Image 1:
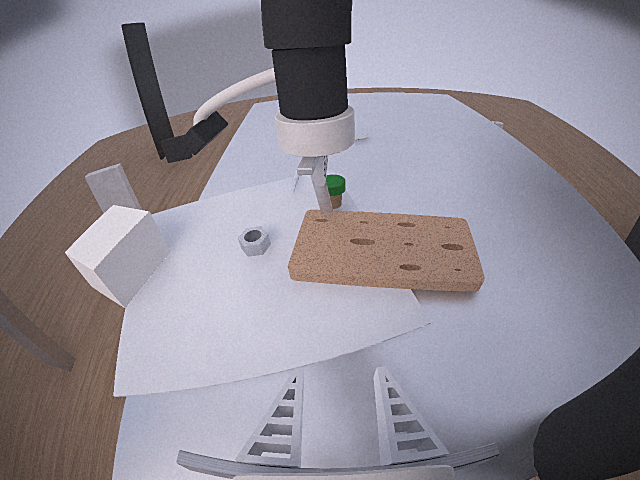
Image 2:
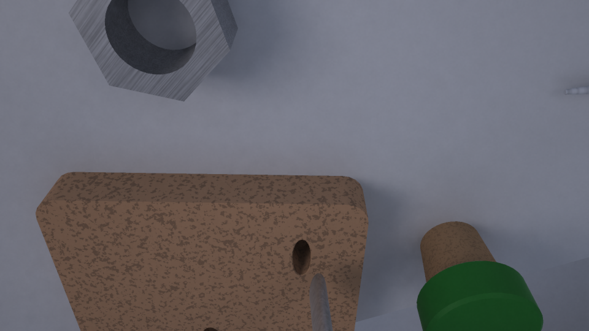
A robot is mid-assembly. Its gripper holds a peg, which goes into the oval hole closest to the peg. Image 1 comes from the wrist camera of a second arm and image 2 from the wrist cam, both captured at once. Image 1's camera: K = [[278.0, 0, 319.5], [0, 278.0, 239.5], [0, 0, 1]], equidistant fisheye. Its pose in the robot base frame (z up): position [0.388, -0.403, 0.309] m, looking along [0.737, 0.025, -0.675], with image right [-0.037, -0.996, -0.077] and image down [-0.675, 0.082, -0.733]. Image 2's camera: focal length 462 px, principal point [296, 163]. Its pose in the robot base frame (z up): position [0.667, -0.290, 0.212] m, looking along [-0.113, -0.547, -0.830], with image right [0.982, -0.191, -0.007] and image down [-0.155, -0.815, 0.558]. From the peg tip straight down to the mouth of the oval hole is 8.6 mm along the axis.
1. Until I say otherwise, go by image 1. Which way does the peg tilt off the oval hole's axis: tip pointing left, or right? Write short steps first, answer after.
Tip at [327, 211]
30 mm back along its center line: [321, 190]
If it were straight, that would be at [325, 190]
The difference has a component of 4.1 px left
At about 0.9 px/mm, that's 4.1 / 0.9 = 4.6 mm
Its back end leans asin(4.6 / 30) = 9° that way, so its tip points right
Answer: Right
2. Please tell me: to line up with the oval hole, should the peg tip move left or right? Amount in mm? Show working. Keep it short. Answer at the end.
Tip at [327, 211], oval hole at [321, 220]
Gap along the axis ≈ 8.6 mm
Pushed straight in, it lands at [327, 217]
Its miss has a component of 6.0 px right
Scale that way ≈ 0.84 px/mm
Offset = 6.0 / 0.84 = 7.1 mm
Answer: Left, 7.1 mm
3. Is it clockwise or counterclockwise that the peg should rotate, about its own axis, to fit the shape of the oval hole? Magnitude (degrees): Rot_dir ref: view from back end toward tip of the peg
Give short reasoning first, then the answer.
Across its tip, its midline runs from [321, 212] to [333, 211]
Matched to the oval hole, that would run from [321, 212] to [333, 211]
So it's rolled about 0°
Answer: 0 degrees
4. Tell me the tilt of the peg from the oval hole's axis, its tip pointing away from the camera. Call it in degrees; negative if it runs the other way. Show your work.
If it were straight, the peg would be seen about 53° from end-on
It's seen about 58° from end-on
Its back end leans 58 - 53 = 5° away from the camera, so its tip points towards the camera
Answer: -5
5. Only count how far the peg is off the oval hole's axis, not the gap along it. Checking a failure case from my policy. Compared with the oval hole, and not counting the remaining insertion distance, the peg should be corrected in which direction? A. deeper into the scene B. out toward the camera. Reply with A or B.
B
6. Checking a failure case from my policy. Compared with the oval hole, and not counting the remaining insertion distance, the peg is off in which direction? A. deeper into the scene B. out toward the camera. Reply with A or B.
A
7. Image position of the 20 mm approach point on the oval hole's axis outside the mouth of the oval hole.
[320, 206]
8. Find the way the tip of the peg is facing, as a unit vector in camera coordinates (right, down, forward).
[0.23, 0.76, 0.61]
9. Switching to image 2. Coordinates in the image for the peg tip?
[317, 292]
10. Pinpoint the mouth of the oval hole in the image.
[301, 258]
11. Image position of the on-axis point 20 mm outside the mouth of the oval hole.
[301, 308]
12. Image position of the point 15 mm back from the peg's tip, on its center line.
[321, 326]
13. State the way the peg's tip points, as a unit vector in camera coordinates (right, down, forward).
[-0.04, -0.41, 0.91]
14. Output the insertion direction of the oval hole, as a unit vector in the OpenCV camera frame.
[0.01, -0.56, 0.83]
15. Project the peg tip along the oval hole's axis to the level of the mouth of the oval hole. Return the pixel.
[317, 271]
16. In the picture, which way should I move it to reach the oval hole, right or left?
left
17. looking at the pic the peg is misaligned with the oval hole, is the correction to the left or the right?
to the left
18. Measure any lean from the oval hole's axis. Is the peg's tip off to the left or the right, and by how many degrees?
The left, 3°
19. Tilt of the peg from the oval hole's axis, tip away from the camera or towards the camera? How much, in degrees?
Away, 9 degrees
